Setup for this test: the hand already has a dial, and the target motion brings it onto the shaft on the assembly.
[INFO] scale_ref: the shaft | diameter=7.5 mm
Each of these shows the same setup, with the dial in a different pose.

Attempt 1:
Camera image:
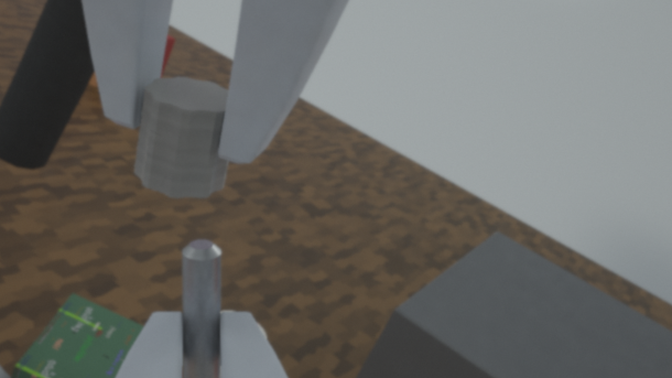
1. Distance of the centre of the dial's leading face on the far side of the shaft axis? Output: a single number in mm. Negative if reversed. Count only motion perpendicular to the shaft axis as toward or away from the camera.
+2.0
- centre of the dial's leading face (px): (179, 177)
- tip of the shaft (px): (201, 244)

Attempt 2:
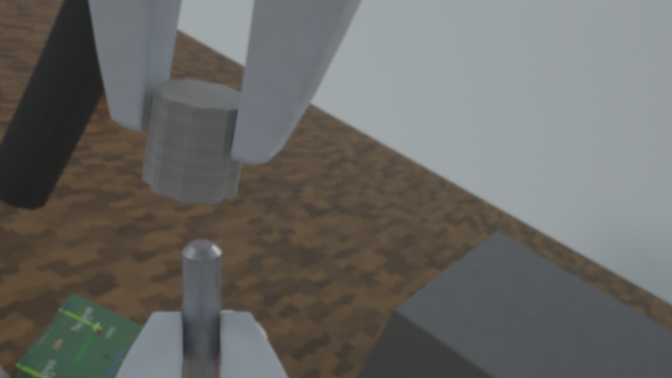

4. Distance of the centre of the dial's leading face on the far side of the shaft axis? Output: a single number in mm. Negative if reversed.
-4.1
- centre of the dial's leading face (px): (189, 184)
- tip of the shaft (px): (201, 244)

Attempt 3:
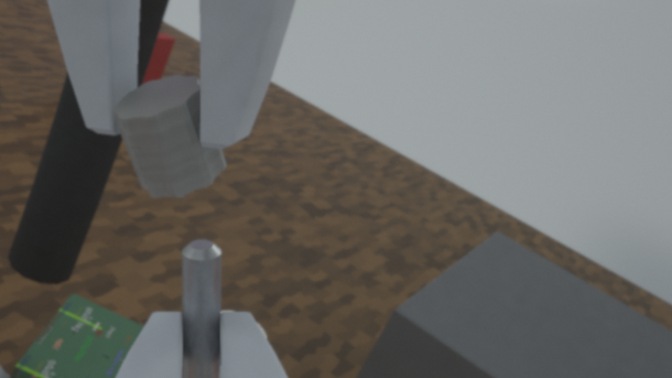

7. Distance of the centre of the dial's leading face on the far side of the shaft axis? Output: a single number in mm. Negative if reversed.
+4.8
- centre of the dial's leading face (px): (184, 173)
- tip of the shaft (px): (201, 244)
